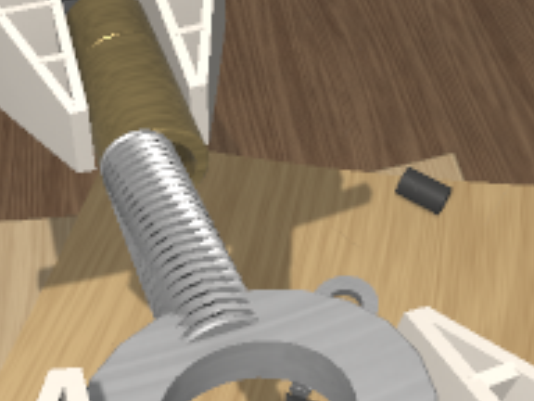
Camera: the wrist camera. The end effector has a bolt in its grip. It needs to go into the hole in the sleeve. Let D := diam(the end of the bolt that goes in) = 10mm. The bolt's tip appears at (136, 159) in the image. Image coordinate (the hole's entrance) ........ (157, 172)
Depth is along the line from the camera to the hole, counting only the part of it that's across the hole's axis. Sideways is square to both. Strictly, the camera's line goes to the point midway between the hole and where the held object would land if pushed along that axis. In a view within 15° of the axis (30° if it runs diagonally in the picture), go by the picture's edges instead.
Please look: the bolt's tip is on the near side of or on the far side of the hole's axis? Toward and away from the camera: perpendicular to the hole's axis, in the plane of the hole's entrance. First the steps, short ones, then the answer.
Tip at (136, 159), hole at (157, 172)
Gap along the axis ≈ 3.3 mm
Pushed straight in, it lands at (131, 143)
Its miss has a component of 36.1 px to the near side
Scale that way ≈ 5.31 px/mm
Offset = 36.1 / 5.31 = 6.8 mm
=> Near side
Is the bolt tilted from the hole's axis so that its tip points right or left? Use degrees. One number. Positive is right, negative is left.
-4
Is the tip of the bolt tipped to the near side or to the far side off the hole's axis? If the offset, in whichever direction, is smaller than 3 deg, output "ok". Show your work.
If it were straight, the bolt would be seen about 43° from end-on
It's seen about 39° from end-on
Its back end leans 43 - 39 = 4° to the near side, so its tip points to the far side
=> Far side
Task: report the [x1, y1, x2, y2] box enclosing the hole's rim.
[118, 142, 195, 201]
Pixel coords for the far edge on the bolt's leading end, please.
(145, 185)
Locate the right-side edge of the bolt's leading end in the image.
(171, 145)
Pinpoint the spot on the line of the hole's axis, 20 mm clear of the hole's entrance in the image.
(194, 278)
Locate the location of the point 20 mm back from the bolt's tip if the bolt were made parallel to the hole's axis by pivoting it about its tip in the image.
(172, 271)
